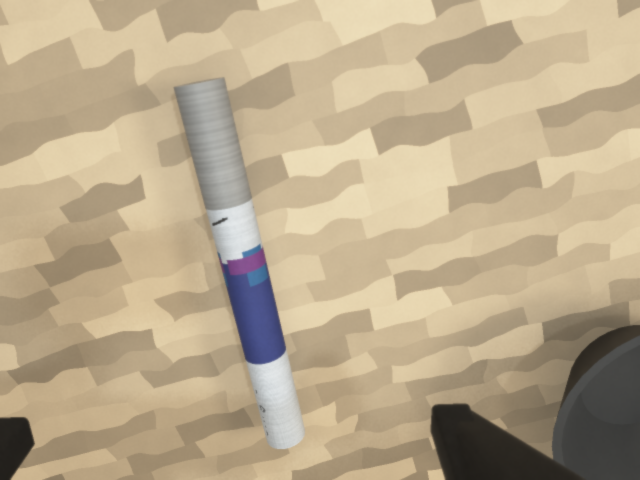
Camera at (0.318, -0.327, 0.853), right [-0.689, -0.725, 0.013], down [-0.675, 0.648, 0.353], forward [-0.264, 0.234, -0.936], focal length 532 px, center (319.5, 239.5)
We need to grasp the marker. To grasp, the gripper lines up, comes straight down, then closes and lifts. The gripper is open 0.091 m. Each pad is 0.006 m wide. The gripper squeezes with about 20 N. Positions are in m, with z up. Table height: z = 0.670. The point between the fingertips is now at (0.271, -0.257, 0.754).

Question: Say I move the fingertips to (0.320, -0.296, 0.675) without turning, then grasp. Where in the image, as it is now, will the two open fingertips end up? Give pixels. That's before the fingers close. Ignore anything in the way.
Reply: (99, 110) and (378, 102)

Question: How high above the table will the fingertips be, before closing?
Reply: 0.005 m

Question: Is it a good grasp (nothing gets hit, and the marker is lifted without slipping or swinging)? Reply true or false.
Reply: true

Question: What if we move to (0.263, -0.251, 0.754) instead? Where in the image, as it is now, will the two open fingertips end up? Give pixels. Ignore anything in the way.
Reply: (47, 465) and (433, 453)

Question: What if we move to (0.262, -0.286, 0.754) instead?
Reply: (147, 382) and (559, 369)

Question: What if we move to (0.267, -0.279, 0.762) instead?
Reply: (95, 412) and (534, 399)

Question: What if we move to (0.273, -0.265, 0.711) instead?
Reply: (113, 314) and (417, 305)

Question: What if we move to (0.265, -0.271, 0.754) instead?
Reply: (95, 410) and (498, 398)

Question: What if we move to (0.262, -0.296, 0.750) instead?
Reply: (183, 342) and (590, 330)
